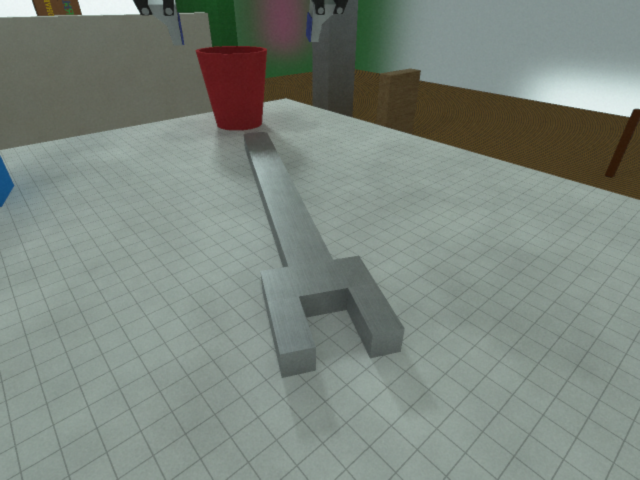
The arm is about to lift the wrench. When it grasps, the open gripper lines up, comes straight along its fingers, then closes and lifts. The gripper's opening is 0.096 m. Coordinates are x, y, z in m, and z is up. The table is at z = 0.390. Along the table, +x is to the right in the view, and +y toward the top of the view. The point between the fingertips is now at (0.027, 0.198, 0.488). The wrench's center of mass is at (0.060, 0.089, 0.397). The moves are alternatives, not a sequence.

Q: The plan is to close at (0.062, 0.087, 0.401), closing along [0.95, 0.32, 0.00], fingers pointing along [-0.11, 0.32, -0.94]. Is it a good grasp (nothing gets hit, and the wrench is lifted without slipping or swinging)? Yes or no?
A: Yes

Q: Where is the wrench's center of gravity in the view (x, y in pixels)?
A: (284, 209)

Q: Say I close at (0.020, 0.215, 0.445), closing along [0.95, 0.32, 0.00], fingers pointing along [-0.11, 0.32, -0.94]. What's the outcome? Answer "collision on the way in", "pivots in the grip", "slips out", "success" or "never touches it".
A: never touches it

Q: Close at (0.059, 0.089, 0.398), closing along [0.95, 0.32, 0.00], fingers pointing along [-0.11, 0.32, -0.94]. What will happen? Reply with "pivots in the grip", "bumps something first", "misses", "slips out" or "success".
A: success

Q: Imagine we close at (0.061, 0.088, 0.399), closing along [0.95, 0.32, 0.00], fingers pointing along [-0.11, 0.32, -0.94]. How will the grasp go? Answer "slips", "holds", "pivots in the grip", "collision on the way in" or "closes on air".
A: holds
